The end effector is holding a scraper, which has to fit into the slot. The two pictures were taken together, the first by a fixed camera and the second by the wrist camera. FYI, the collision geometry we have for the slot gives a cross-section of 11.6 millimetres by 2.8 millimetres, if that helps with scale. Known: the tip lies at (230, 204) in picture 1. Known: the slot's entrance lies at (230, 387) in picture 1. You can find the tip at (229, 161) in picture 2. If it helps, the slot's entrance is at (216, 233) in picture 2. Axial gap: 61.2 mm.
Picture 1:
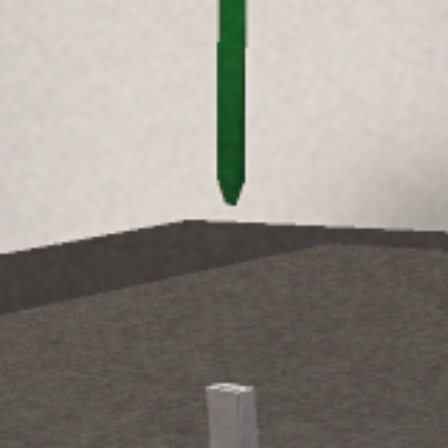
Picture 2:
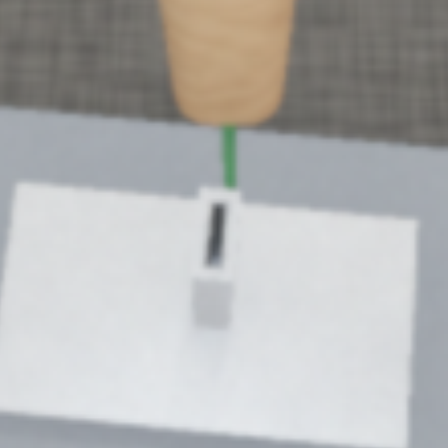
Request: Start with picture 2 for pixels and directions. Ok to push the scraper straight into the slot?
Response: Not yet. Tilt the scraper's rear end 7° up in the image, pivoting on its tip. Roll it 6° clockwise, as seen from its rear end. Move the scraper 0.0016 m left and 0.0044 m up in the image. Then guide it straight in.
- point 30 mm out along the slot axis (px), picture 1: (223, 299)
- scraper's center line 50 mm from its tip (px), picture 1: (231, 49)
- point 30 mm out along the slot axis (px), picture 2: (217, 189)
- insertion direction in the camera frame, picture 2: [0.00, 0.41, 0.91]
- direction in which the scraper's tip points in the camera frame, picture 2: [0.02, 0.30, 0.95]
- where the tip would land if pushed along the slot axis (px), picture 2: (225, 258)
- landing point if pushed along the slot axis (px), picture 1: (243, 387)
